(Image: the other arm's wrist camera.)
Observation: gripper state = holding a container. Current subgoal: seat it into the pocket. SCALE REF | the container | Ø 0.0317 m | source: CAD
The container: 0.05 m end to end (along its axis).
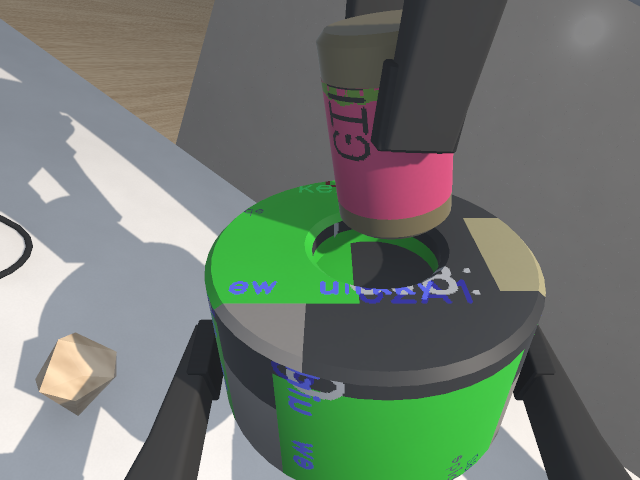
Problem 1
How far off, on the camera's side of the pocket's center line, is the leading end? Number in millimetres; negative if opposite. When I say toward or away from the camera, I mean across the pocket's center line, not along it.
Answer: -11

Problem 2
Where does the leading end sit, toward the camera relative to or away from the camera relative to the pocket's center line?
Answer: away

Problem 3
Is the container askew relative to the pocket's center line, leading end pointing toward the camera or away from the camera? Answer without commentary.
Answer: away

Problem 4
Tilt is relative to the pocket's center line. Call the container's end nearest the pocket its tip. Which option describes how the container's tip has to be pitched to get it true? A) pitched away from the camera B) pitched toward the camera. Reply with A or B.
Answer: B

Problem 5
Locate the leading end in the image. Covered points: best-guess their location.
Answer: (394, 211)

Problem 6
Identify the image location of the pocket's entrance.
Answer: (376, 243)

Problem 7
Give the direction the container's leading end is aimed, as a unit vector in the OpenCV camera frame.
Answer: [0.13, 0.81, 0.57]

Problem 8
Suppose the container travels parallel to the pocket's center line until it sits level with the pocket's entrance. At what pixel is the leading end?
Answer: (393, 224)
